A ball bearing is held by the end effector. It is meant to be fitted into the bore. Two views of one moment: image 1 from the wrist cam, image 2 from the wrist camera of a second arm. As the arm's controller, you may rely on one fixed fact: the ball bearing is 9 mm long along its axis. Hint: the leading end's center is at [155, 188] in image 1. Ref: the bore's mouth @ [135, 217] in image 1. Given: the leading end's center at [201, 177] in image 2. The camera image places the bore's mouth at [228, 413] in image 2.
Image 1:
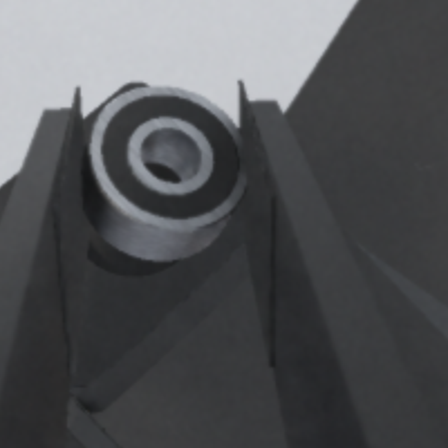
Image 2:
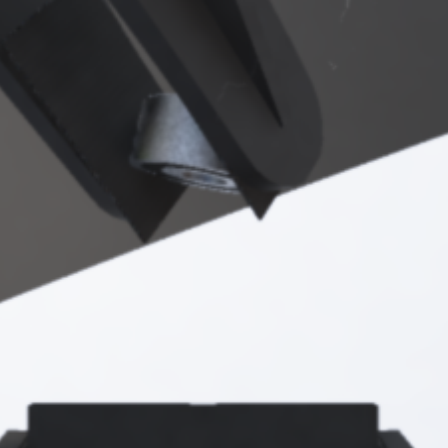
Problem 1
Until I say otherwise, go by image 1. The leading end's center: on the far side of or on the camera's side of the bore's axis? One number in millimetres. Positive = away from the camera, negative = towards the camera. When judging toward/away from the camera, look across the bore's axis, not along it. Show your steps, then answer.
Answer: Image 1: leading end at [155, 188], bore at [135, 217]
Image 2: leading end at [201, 177], bore at [228, 413]
Let g be the gap along the axis, d the offset away from image 1's camera, and s the offset to the right in image 1
s ≈ 3.5 mm
In image 1 it looks 3.3 mm out along the axis: 0.44 g + 0.9 d - 0.02 s = 3.3
In image 2 it looks 33.5 mm out along the axis: 1.0 g - 0.07 d + 0.05 s = 33.5
Solving: g = 32.5 mm, d = -12.1 mm
Answer: -12.1
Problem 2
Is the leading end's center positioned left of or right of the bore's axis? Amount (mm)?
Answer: Right, 3.5 mm
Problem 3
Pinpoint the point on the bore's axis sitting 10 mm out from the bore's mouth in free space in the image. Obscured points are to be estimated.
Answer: [130, 190]
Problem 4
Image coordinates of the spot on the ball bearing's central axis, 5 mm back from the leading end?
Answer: [163, 171]
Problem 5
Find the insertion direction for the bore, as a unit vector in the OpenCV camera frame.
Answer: [0.05, 0.64, 0.77]
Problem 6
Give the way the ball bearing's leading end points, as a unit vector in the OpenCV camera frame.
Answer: [-0.24, 0.62, 0.75]
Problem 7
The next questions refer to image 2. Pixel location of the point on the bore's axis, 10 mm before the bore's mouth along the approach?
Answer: [228, 347]
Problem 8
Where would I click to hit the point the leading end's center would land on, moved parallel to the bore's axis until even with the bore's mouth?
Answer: [201, 405]
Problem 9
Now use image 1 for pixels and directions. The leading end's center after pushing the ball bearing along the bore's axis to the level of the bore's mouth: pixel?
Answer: [169, 280]
